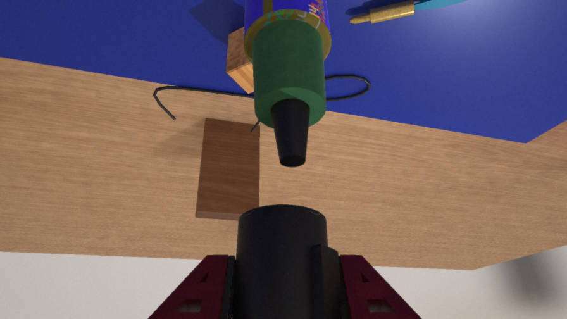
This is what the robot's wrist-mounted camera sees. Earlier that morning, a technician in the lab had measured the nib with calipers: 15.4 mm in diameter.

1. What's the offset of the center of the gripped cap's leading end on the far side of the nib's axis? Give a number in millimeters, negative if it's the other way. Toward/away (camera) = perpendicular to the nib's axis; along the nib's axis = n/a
23.1
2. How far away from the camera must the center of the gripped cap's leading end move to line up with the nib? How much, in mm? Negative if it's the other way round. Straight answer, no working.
-23.1
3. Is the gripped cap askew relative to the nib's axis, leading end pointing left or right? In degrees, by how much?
right, 1 deg
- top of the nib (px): (292, 161)
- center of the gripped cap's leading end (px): (282, 220)
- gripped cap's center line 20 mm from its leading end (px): (282, 314)
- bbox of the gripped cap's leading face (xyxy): [238, 203, 326, 234]
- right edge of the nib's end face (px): (305, 161)
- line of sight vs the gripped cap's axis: 70 deg
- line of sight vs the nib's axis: 62 deg
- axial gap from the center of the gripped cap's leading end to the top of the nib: 3.2 mm
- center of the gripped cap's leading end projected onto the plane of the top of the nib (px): (282, 207)
